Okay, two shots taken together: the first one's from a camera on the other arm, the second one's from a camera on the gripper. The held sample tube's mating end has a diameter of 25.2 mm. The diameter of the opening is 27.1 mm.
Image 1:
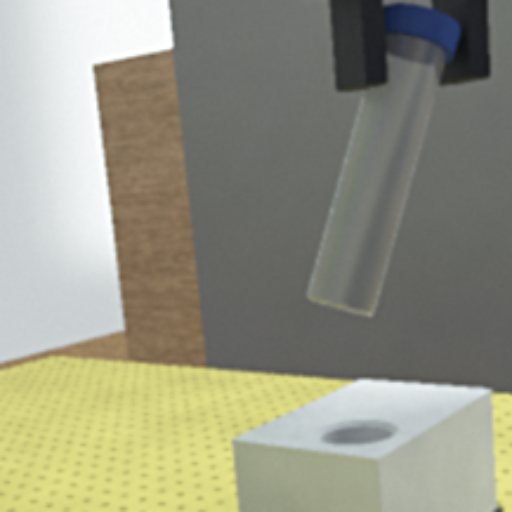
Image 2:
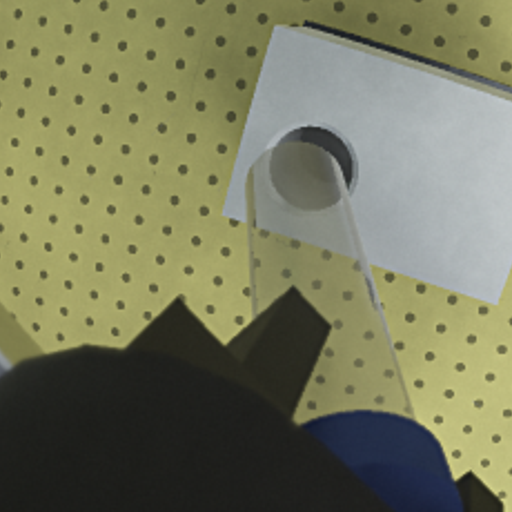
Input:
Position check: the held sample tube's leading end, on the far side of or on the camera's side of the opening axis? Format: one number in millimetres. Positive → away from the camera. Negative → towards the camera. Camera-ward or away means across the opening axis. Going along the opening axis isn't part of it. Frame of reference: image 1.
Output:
+6.1
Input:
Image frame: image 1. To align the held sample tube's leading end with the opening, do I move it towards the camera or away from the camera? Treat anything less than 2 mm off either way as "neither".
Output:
towards
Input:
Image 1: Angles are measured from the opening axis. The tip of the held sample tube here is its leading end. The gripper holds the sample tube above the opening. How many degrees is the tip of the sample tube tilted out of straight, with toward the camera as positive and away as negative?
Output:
+11°
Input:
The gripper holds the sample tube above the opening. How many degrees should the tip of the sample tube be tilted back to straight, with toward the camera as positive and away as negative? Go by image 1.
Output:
-11°
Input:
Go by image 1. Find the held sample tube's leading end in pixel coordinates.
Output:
(339, 307)
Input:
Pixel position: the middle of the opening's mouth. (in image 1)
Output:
(356, 431)
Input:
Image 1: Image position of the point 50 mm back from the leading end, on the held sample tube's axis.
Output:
(376, 174)
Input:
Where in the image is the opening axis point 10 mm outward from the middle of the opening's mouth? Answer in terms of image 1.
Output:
(354, 405)
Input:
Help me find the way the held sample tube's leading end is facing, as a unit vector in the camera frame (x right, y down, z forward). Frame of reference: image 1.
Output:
[-0.27, 0.96, 0.02]
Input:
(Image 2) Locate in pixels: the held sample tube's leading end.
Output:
(294, 185)
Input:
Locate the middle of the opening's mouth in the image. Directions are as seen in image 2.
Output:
(309, 169)
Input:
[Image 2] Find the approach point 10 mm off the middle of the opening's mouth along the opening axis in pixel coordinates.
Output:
(303, 175)
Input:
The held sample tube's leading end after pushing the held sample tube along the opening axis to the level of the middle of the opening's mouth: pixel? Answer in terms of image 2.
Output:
(325, 157)
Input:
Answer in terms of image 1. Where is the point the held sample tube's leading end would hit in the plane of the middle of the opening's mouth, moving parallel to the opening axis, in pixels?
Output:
(349, 427)
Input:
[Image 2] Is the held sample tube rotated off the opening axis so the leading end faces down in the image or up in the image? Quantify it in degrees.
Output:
up, 17°
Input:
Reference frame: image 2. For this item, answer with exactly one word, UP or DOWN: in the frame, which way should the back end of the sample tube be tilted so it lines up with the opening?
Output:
UP
